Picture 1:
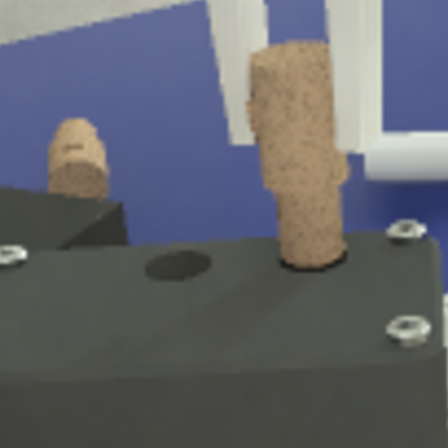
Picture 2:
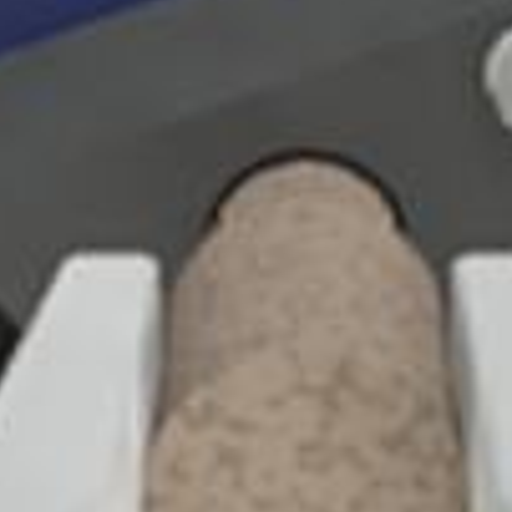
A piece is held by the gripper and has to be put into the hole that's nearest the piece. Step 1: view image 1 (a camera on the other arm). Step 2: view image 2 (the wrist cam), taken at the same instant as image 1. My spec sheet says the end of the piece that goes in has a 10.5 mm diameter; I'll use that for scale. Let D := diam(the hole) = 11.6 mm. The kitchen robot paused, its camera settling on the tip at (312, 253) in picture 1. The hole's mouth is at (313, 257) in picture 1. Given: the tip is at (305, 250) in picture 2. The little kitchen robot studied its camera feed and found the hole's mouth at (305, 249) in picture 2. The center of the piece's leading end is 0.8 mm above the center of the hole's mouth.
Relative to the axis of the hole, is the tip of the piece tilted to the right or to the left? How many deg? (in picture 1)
0.1° right
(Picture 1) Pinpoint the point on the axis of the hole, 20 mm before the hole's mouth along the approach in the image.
(302, 145)
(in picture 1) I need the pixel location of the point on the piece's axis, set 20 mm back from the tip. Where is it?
(302, 140)
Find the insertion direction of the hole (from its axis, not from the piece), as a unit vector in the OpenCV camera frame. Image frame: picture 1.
[0.05, 0.89, 0.46]
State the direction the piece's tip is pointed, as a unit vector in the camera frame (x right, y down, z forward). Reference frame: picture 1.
[0.05, 0.89, 0.46]
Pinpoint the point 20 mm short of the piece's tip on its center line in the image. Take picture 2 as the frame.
(305, 381)
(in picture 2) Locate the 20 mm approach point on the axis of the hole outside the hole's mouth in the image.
(306, 379)
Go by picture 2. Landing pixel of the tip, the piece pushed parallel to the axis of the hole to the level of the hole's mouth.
(305, 246)
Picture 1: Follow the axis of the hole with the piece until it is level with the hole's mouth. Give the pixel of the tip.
(313, 257)
